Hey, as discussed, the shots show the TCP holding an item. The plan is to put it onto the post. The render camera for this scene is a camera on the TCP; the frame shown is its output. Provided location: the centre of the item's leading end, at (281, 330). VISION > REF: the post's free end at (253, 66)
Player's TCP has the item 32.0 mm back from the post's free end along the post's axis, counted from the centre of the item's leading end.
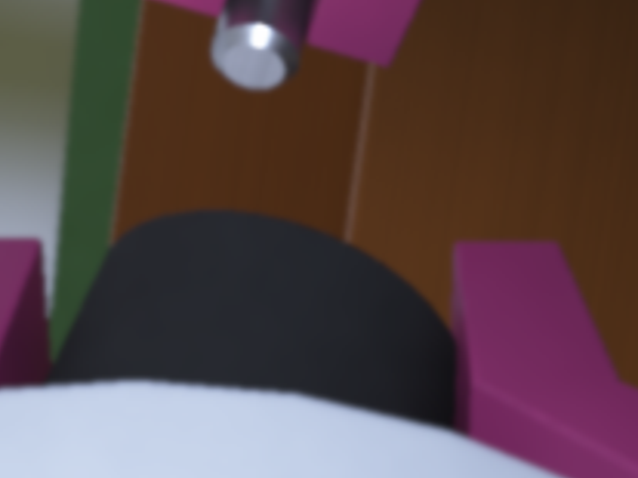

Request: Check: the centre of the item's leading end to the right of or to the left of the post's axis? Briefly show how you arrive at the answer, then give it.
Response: Leading end at (281, 330), post at (253, 66)
Gap along the axis ≈ 32.0 mm
Pushed straight on, it lands at (331, 71)
Its miss has a component of 77.4 px right
Scale that way ≈ 9.81 px/mm
Offset = 77.4 / 9.81 = 7.9 mm
Answer: right
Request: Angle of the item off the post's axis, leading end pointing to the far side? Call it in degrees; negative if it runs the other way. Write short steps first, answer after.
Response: Leading end at (281, 330)
10 mm back along its center line: (245, 424)
If it were straight, that would be at (262, 427)
The difference has a component of 1.9 px to the far side
At about 6.15 px/mm, that's 1.9 / 6.15 = 0.3 mm
Its rear end leans asin(0.3 / 10) = 2° that way, so its leading end points to the near side
Answer: -2
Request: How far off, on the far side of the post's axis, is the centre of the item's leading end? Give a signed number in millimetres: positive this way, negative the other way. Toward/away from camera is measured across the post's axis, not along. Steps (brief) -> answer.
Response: Leading end at (281, 330), post at (253, 66)
Gap along the axis ≈ 32.0 mm
Pushed straight on, it lands at (331, 71)
Its miss has a component of 11.7 px to the near side
Scale that way ≈ 6.71 px/mm
Offset = 11.7 / 6.71 = 1.7 mm
Answer: -1.7
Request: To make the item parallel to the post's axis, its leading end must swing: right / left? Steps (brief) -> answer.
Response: Leading end at (281, 330)
10 mm back along its center line: (245, 424)
If it were straight, that would be at (262, 427)
The difference has a component of 17.2 px left
At about 11.83 px/mm, that's 17.2 / 11.83 = 1.5 mm
Its rear end leans asin(1.5 / 10) = 9° that way, so its leading end points right
Answer: left
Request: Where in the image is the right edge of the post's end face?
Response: (284, 73)
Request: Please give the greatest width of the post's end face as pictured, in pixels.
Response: 63 px
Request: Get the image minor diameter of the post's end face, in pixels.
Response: 43 px
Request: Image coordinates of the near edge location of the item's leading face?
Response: (308, 220)
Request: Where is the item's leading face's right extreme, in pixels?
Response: (462, 392)
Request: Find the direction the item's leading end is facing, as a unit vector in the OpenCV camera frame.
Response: [0.29, -0.71, 0.64]
